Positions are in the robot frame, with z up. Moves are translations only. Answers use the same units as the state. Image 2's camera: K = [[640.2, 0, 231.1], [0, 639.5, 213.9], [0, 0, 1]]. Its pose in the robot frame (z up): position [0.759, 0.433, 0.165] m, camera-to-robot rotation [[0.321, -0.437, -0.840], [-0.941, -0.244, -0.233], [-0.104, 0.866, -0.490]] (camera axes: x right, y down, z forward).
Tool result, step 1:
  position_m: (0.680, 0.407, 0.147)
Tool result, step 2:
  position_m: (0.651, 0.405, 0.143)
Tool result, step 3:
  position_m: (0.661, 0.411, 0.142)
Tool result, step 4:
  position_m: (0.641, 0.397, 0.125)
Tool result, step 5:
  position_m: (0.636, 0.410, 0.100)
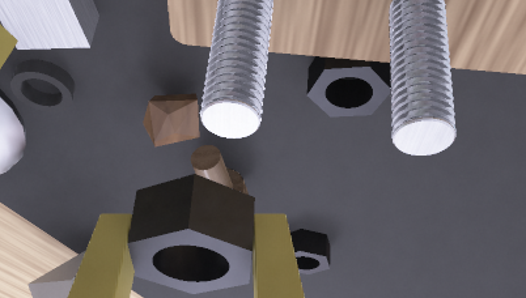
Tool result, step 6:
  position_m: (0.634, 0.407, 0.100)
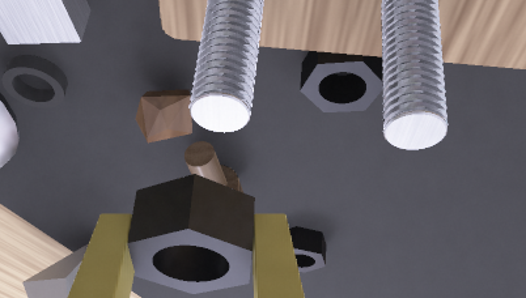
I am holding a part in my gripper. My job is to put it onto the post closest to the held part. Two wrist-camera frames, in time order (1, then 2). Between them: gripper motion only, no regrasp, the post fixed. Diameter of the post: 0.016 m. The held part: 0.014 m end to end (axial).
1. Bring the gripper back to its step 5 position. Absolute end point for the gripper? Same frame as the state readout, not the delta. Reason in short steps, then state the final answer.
Now at (0.634, 0.407, 0.100)
Move by (0.002, 0.003, 0.000)
x: 0.634 + 0.002 = 0.636
y: 0.407 + 0.003 = 0.410
z: 0.100 + 0.000 = 0.100
Answer: (0.636, 0.410, 0.100)

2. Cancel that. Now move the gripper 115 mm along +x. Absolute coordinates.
(0.749, 0.407, 0.100)

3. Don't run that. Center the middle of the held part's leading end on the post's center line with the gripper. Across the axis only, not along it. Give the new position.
(0.632, 0.405, 0.100)
